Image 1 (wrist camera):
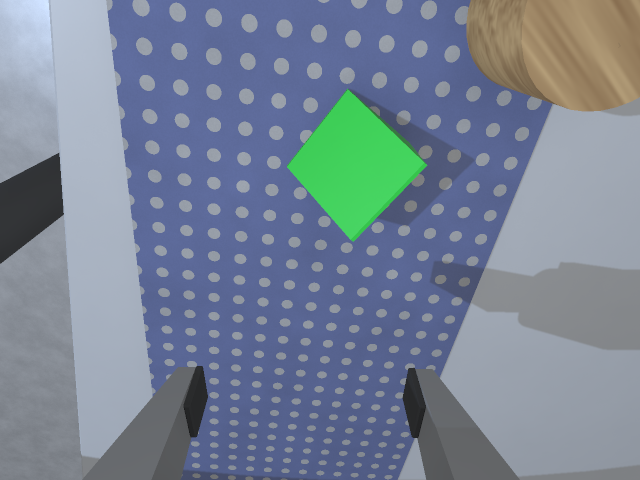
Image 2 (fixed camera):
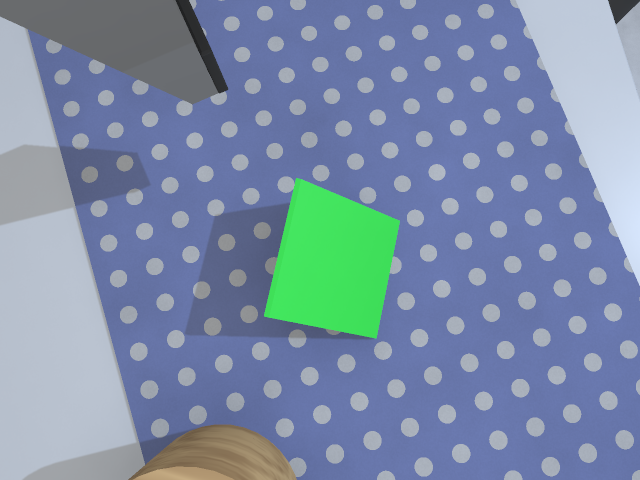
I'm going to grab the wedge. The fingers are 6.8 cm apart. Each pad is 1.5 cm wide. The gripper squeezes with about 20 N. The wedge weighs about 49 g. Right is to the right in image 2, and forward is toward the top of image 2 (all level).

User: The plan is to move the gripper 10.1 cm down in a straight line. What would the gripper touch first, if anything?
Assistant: Nothing
